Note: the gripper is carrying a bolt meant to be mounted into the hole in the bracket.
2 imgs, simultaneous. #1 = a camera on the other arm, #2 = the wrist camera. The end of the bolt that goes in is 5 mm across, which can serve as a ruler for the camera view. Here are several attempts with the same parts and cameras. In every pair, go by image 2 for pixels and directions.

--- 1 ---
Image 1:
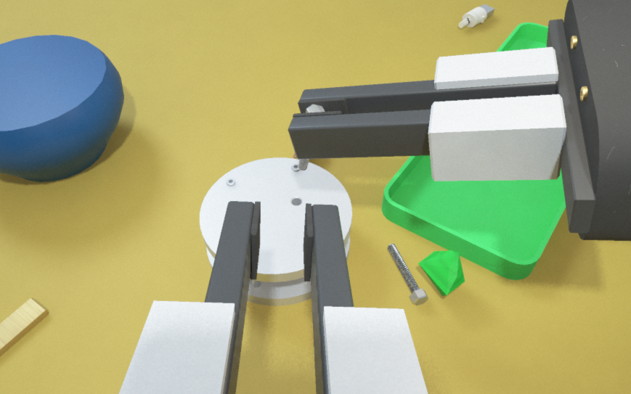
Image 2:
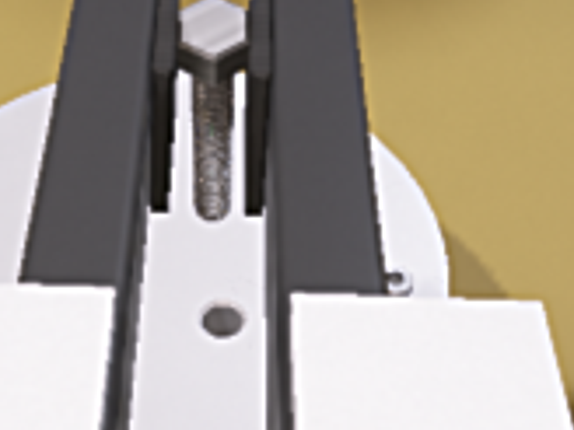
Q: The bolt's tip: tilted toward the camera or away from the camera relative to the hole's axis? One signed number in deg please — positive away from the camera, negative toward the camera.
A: 11
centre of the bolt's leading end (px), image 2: (212, 206)
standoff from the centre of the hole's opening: 28 mm

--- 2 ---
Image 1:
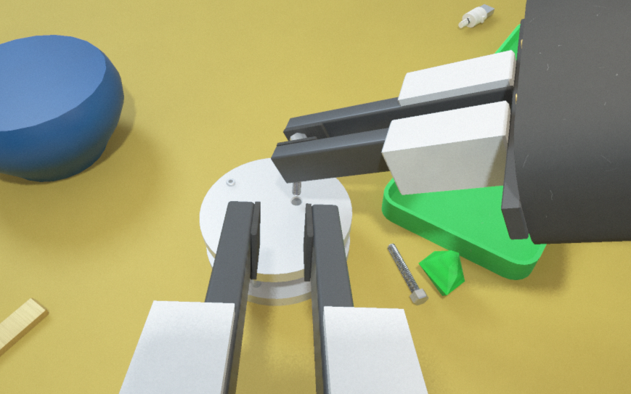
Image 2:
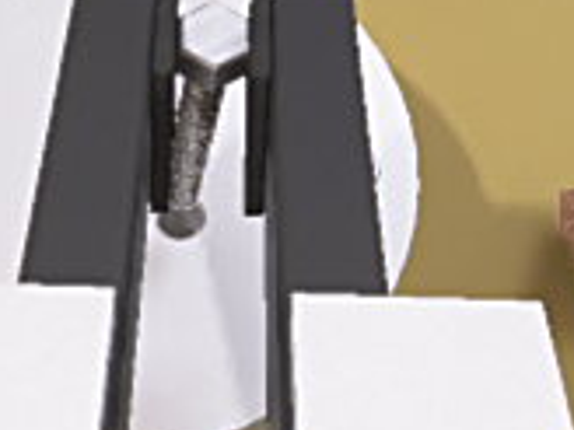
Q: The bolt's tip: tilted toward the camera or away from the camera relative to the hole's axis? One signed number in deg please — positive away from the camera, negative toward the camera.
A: 3
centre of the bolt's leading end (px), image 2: (181, 193)
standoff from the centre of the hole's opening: 6 mm
